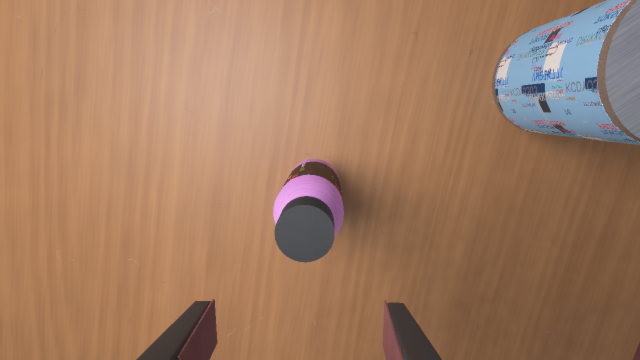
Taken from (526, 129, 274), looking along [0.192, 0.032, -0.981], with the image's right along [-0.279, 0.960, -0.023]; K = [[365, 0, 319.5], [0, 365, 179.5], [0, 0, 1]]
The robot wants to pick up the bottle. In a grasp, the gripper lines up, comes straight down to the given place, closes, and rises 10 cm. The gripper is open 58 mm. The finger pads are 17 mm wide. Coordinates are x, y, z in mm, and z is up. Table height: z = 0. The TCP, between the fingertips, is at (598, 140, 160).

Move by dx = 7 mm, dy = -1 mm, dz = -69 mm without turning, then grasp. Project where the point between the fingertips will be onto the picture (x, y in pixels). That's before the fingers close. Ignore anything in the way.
(304, 259)

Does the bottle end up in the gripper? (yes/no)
no

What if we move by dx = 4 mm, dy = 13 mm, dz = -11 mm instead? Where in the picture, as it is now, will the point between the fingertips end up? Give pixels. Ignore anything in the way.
(330, 323)

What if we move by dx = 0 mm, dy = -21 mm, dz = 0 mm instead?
(240, 305)
